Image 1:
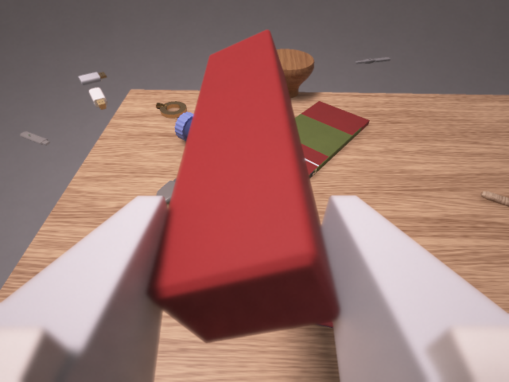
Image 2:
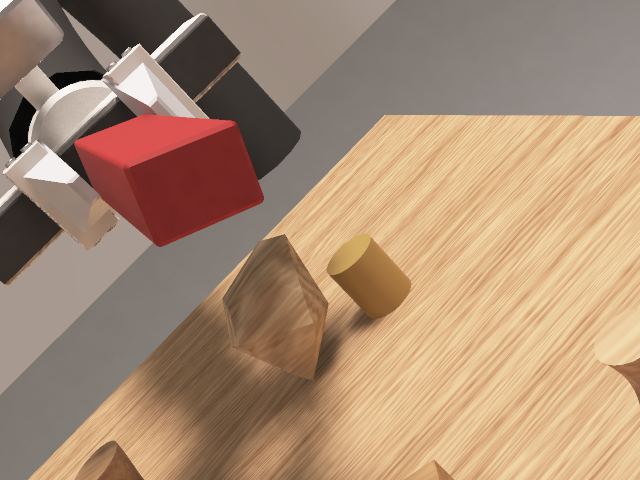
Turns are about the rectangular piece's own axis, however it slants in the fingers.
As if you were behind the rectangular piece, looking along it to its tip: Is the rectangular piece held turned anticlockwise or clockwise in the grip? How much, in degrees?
Anticlockwise, 22.6°

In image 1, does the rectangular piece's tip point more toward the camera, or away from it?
Away

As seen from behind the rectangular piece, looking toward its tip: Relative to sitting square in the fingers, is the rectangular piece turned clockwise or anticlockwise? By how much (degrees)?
Anticlockwise, 22.6°

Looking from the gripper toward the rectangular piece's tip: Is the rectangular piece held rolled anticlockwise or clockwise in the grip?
Anticlockwise
